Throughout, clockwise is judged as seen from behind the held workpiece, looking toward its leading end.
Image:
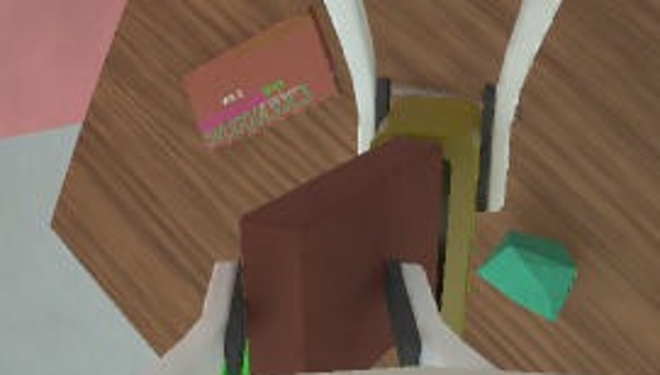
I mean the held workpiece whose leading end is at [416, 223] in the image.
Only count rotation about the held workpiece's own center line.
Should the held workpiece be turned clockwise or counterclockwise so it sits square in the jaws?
clockwise
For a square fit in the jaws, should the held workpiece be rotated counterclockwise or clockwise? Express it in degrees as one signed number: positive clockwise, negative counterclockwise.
2.7
